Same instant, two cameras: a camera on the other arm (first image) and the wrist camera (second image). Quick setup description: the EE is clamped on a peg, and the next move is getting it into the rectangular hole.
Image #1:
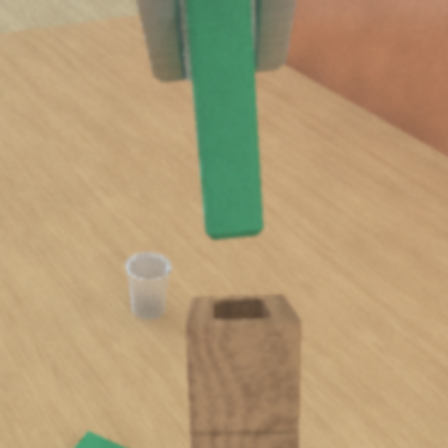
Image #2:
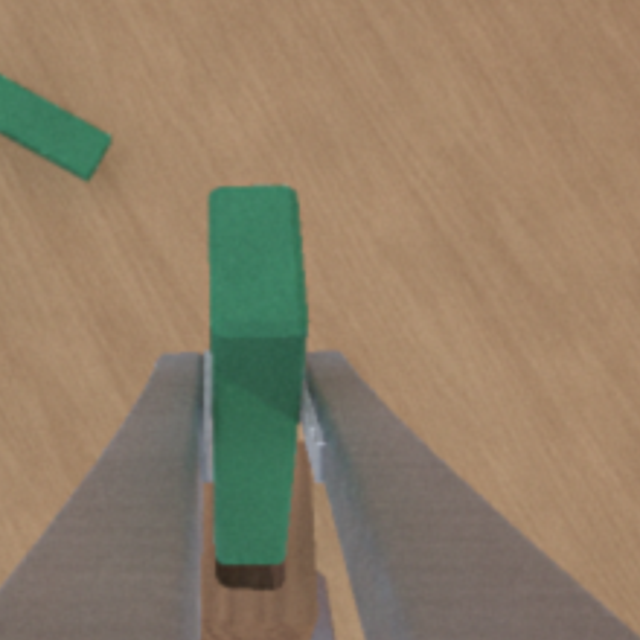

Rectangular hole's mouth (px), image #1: (240, 308)
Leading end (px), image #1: (232, 234)
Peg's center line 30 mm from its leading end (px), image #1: (220, 67)
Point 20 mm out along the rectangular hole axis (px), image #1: (238, 210)
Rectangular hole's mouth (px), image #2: (250, 524)
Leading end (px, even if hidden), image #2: (248, 500)
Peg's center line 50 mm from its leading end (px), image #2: (254, 309)
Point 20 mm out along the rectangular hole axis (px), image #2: (259, 467)
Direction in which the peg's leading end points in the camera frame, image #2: [0.06, 0.64, 0.77]
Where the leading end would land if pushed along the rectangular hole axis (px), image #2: (241, 542)
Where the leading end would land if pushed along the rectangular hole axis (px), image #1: (233, 311)

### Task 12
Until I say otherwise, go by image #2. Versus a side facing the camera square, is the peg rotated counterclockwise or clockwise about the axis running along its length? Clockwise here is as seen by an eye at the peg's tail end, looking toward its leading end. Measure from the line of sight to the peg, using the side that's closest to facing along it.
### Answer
Counterclockwise

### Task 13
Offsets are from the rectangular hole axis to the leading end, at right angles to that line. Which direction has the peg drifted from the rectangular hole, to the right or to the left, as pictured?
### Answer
It has drifted to the left.

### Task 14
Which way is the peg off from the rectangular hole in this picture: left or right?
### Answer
left

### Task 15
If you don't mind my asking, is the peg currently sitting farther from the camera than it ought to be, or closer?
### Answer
closer

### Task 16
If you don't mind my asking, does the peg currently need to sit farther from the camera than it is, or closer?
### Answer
farther

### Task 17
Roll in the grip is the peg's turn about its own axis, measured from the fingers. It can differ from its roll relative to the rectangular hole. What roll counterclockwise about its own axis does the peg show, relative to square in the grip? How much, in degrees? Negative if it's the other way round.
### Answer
0
